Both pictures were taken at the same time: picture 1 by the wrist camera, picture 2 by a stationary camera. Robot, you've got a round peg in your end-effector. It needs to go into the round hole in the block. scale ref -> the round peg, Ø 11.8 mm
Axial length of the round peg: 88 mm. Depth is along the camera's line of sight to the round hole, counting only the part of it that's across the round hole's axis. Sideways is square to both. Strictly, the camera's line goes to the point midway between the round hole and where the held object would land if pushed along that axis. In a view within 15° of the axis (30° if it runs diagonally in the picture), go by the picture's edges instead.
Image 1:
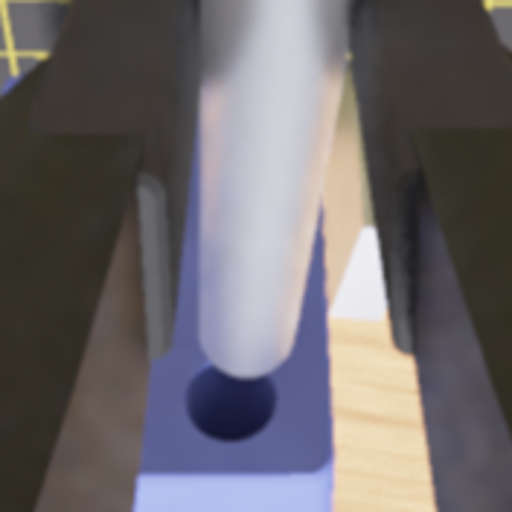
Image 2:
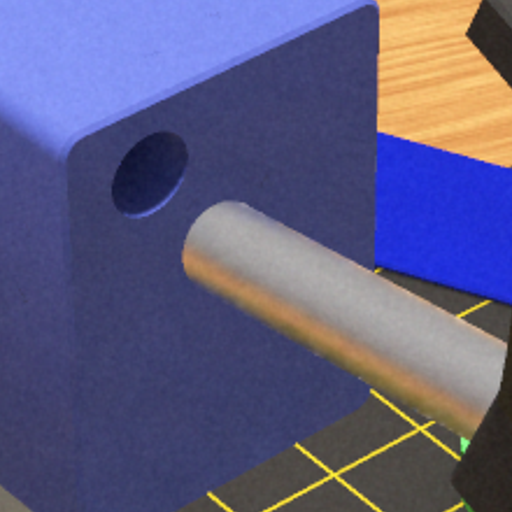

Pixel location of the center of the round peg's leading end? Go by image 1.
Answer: (246, 328)
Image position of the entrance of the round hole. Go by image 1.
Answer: (231, 398)
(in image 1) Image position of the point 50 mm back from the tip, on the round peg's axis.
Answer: (265, 139)
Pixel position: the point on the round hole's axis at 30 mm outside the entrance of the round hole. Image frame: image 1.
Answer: (222, 270)
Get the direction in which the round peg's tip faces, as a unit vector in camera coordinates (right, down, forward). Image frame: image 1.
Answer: [-0.04, 0.58, 0.82]
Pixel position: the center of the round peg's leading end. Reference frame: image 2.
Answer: (222, 246)
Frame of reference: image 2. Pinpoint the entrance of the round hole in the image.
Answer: (150, 174)
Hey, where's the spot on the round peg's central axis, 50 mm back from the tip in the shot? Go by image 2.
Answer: (480, 388)
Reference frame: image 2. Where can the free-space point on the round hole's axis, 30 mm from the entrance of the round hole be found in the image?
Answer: (308, 288)
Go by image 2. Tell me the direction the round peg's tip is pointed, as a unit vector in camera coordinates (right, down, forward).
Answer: [-0.68, -0.36, 0.64]
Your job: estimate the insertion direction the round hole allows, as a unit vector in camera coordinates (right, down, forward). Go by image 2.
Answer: [-0.72, -0.50, 0.48]
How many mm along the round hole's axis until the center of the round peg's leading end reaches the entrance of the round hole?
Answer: 17.0 mm
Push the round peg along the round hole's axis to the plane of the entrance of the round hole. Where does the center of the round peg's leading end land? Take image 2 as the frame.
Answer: (134, 182)
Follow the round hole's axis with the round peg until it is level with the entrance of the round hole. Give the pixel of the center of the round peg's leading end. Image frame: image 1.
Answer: (249, 397)
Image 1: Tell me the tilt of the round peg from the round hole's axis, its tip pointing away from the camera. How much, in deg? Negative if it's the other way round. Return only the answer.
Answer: 12
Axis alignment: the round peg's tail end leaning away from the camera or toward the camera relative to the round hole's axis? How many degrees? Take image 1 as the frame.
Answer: toward, 12°
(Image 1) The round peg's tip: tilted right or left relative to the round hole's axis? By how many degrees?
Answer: left, 3°
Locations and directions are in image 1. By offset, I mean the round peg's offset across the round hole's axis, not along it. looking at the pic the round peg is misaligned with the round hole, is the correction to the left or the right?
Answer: to the left
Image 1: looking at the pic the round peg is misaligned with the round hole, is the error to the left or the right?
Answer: to the right
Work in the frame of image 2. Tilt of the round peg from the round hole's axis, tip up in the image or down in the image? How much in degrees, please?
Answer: down, 5°
